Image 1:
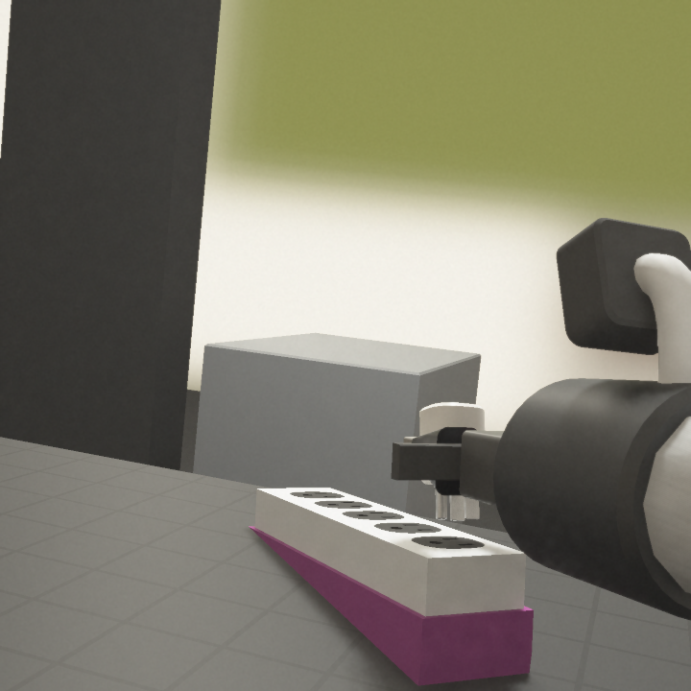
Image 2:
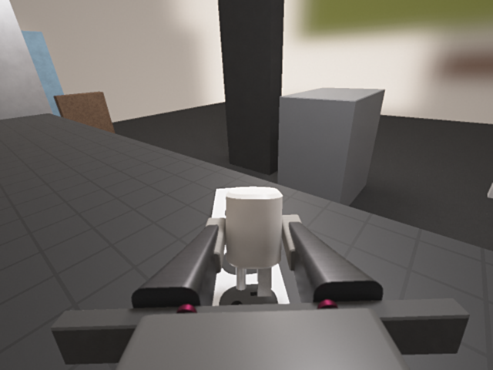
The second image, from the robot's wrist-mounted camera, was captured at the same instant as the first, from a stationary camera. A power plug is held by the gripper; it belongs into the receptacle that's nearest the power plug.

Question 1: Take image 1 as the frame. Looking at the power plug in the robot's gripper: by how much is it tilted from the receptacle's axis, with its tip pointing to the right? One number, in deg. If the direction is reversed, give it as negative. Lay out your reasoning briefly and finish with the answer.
Tip at (453, 519)
30 mm back along its center line: (452, 449)
If it were straight, that would be at (457, 448)
The difference has a component of 4.7 px to the left
At about 2.35 px/mm, that's 4.7 / 2.35 = 2.0 mm
Its rear end leans asin(2.0 / 30) = 4° that way, so its tip points to the right
Final answer: 4

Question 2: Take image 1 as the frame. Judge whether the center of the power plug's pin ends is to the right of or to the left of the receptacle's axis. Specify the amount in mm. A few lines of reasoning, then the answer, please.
Tip at (453, 519), receptacle at (447, 542)
Gap along the axis ≈ 9.3 mm
Pushed straight in, it lands at (452, 541)
Its miss has a component of 5.1 px to the right
Scale that way ≈ 2.39 px/mm
Offset = 5.1 / 2.39 = 2.1 mm
Final answer: right, 2.1 mm

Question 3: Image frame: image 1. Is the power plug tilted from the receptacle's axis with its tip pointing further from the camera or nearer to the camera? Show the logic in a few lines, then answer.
If it were straight, the power plug would be seen about 81° from end-on
It's seen about 94° from end-on
Its rear end leans 94 - 81 = 13° further from the camera, so its tip points nearer to the camera
Final answer: nearer

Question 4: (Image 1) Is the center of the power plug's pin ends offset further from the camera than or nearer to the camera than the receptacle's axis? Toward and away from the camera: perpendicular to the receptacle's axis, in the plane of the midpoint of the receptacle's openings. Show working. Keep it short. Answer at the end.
Image 1: tip at (453, 519), receptacle at (447, 542)
Image 2: tip at (253, 288), receptacle at (248, 304)
Let g be the gap along the axis, d the offset away from image 1's camera, and s the offset to the right in image 1
s ≈ 2.2 mm
In image 1 it looks 9.5 mm out along the axis: 0.98 g + 0.18 d = 9.5
In image 2 it looks 2.7 mm across the axis (right is positive): 0.51 d + 0.86 s = 2.7
Solving: g = 9.4 mm, d = 1.6 mm
Final answer: further

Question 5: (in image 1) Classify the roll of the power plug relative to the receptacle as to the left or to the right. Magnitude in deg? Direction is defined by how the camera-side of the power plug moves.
left, 4°

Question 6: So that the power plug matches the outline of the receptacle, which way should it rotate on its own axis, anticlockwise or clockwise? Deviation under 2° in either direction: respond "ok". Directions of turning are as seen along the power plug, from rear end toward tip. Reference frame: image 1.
anticlockwise

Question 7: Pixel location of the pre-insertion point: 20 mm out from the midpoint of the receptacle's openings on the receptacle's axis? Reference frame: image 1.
(449, 494)

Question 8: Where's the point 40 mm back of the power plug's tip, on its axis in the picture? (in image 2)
(253, 207)

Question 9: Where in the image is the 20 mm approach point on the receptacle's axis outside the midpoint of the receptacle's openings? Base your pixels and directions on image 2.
(246, 271)

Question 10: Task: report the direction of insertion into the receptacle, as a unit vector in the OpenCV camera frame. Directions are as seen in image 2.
[0.04, 0.94, 0.32]

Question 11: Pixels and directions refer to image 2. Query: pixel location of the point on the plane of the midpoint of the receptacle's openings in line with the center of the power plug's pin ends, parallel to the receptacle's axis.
(253, 303)
